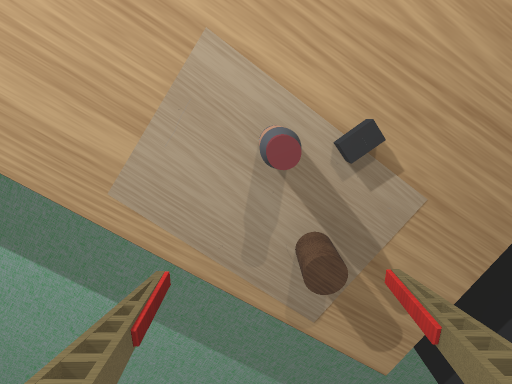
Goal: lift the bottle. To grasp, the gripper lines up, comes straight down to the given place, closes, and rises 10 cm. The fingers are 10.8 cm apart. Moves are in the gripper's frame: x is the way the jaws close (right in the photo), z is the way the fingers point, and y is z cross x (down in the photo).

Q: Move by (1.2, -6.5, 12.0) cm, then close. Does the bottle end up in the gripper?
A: No

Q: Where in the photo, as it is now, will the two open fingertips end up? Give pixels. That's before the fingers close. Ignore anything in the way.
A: (219, 133) and (343, 132)

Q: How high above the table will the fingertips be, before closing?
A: 8.1 cm
